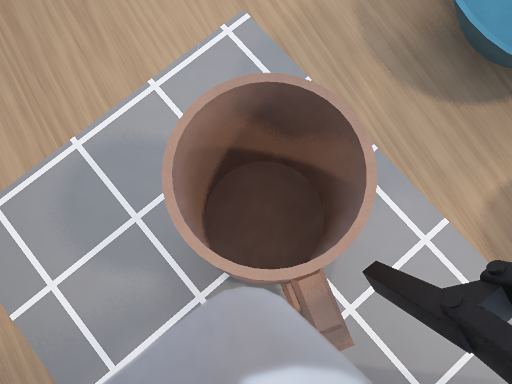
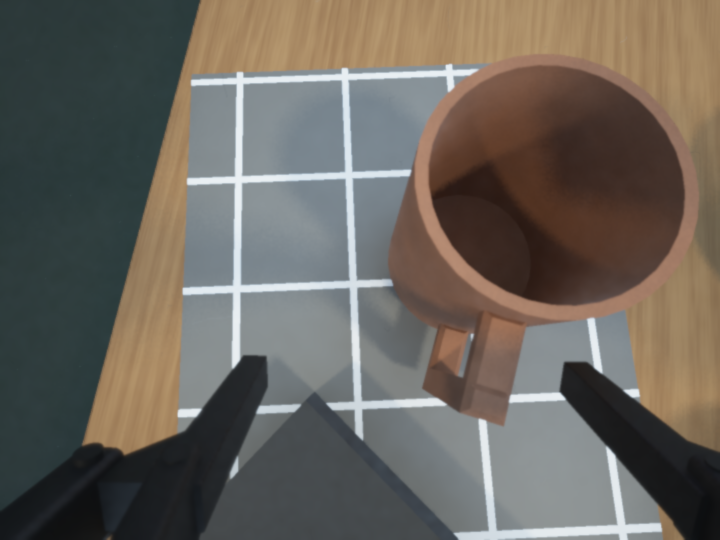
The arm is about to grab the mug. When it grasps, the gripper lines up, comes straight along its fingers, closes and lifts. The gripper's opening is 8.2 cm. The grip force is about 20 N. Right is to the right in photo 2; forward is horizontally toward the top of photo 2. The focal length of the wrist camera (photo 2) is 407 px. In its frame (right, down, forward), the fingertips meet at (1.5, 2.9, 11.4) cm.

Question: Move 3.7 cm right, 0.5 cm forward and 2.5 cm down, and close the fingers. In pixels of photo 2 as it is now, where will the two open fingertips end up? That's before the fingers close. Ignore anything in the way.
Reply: (392, 351) and (631, 356)

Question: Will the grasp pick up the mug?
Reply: Yes
